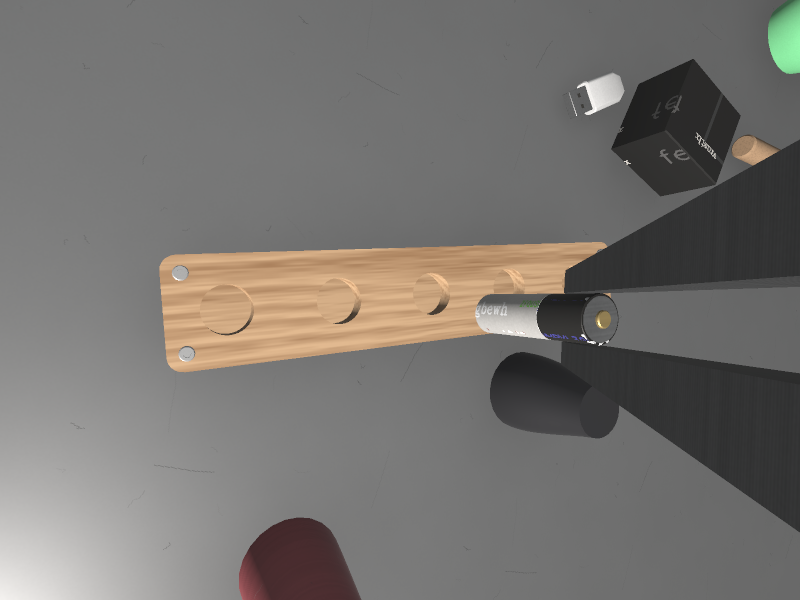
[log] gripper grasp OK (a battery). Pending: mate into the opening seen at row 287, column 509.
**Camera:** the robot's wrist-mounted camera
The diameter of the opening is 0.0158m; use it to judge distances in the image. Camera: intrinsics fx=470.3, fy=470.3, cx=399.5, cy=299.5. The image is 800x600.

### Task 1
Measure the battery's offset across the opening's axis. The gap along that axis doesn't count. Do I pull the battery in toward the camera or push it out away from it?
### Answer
Push it out away from the camera, 17 mm.

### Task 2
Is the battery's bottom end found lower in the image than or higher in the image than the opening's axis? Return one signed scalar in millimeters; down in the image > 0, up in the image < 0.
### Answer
+10

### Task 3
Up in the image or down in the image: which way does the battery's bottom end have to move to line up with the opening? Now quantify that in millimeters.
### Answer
10 mm up
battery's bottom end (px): (491, 313)
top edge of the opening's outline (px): (509, 268)
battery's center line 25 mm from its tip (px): (537, 315)
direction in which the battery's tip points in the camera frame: [-0.43, -0.01, 0.90]
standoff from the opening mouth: 11 mm
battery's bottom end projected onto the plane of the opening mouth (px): (474, 312)
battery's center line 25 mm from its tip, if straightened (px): (537, 315)
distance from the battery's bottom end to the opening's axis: 20 mm
